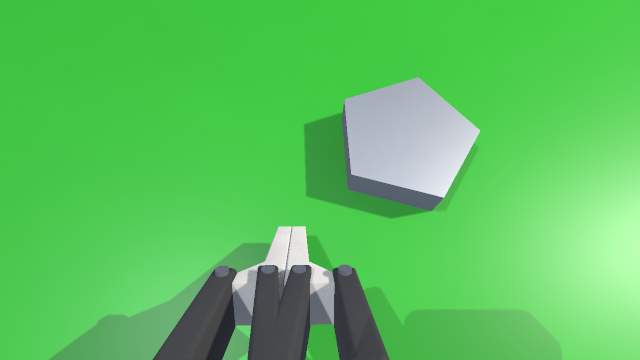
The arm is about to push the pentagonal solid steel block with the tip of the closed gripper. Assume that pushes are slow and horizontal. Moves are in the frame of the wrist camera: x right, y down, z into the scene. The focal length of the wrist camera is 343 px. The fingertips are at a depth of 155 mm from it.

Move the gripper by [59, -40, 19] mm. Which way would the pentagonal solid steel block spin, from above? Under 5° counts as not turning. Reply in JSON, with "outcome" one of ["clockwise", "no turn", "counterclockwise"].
{"outcome": "counterclockwise"}

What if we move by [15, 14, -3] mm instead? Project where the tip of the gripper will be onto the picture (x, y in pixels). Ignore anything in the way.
[324, 275]

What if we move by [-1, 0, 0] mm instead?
[289, 242]

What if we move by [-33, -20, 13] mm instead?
[227, 196]

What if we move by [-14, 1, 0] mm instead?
[260, 244]
